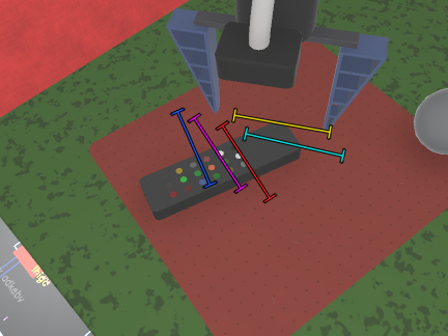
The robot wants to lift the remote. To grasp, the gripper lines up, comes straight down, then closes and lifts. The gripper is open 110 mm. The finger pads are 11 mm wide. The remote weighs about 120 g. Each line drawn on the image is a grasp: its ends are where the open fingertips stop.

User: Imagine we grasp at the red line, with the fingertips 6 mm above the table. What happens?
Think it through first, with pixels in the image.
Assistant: Open fingertips: (222, 125) and (269, 198)
Way in: clear.
The fingers overlap it by 13 mm from their tips.
Width at the pads: 45 mm
Once gripped, the pads press on it head-on.
Weight: about 120 g
Center of mass: (222, 167), 27 mm horizontally from the middle of where it's gripped
The pads can hold that.
Answer: It's held firmly, and lifts cleanly.
